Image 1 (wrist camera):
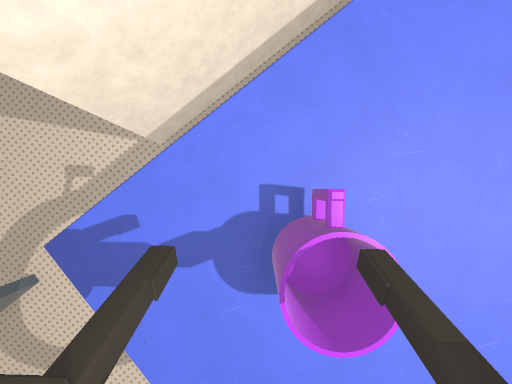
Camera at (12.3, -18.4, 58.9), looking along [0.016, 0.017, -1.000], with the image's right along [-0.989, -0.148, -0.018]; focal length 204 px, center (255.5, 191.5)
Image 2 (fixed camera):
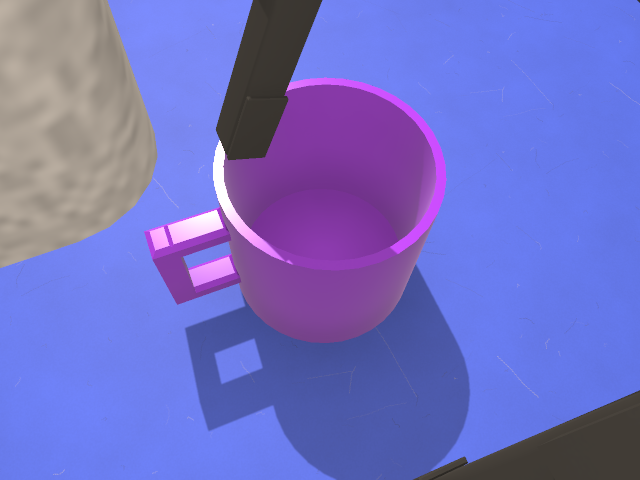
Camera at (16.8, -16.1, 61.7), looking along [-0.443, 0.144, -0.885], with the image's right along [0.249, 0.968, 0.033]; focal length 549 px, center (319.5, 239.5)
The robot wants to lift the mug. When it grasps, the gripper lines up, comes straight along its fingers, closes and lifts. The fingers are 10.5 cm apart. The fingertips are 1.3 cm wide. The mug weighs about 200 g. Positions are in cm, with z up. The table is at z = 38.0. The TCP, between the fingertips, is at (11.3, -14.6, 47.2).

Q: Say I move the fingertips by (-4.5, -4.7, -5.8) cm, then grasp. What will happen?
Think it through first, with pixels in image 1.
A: Open fingertips: (262, 187) and (385, 189)
Their height above the table: 3.3 cm
Way in: clear.
The fingers overlap it by 3.6 cm from their tips.
Width at the pads: 1.1 cm
Once gripped, the pads press on it head-on.
Weight: about 200 g
Center of mass: (321, 261)
The pads can hold that.
Answer: It's held firmly, and lifts cleanly.

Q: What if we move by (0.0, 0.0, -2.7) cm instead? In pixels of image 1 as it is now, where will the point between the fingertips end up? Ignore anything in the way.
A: (265, 243)

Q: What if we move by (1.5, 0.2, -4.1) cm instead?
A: (245, 238)

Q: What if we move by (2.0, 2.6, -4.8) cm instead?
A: (235, 264)

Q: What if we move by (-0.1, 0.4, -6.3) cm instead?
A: (264, 237)
